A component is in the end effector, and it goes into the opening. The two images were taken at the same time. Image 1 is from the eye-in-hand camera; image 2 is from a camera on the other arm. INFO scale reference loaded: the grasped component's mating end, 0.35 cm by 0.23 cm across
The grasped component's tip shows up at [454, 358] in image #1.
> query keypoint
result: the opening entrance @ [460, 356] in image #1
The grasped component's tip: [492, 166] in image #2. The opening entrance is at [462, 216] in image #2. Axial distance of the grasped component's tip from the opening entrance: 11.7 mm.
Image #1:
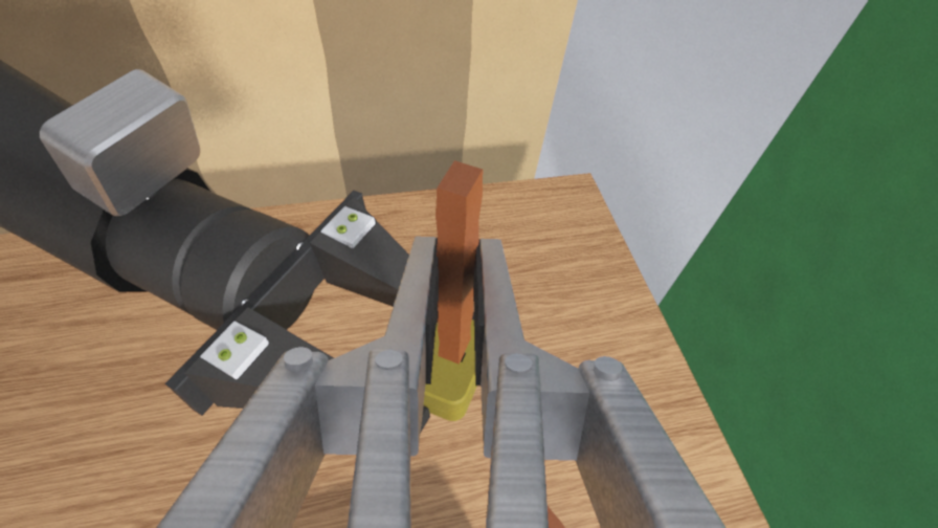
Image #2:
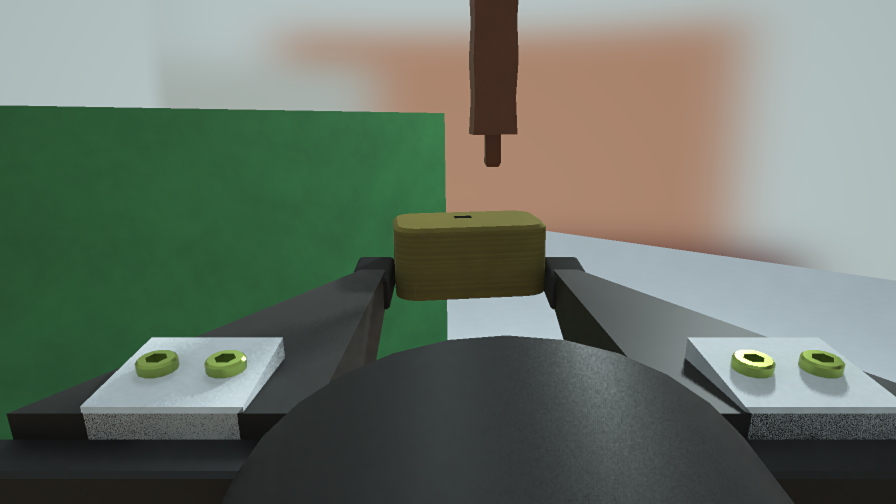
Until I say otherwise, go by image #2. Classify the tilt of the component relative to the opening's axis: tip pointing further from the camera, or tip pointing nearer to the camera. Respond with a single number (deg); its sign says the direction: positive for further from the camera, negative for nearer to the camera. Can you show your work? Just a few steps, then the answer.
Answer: If it were straight, the component would be seen about 85° from end-on
It's seen about 85° from end-on
Its back end leans 85 - 85 = 0°
So: 0
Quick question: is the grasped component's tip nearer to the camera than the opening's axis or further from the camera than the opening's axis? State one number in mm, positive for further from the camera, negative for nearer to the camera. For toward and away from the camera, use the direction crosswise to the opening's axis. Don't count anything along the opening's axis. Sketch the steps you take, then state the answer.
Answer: Image #2: tip at [492, 166], opening at [462, 216]
Image #1: tip at [454, 358], opening at [460, 356]
Let g be the gap along the axis, d the offset away from image #2's camera, and s the offset to the right in image #2
s ≈ 7.0 mm
In image #2 it looks 11.7 mm out along the axis: 0.98 g + 0.18 d = 11.7
In image #1 it looks -2.0 mm across the axis (right is positive): 0.87 d - 0.49 s = -2.0
Solving: g = 11.6 mm, d = 1.6 mm
So: 1.6
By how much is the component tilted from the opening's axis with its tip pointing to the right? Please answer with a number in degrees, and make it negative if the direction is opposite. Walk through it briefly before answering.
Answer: Tip at [492, 166]
30 mm back along its center line: [493, 31]
If it were straight, that would be at [493, 31]
The difference has a component of 0.0 px to the right
At about 4.49 px/mm, that's 0.0 / 4.49 = 0.0 mm
Its back end leans asin(0.0 / 30) = 0° that way
So: 0
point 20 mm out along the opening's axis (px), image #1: [462, 327]
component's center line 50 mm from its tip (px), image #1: [457, 268]
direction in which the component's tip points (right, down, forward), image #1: [-0.04, 0.62, 0.78]
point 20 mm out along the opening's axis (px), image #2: [462, 131]
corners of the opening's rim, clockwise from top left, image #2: [453, 216], [470, 215], [471, 217], [455, 218]
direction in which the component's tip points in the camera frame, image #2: [0.01, 0.97, 0.23]
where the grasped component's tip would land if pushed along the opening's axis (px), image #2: [492, 215]
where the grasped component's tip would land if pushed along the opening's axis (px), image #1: [453, 373]
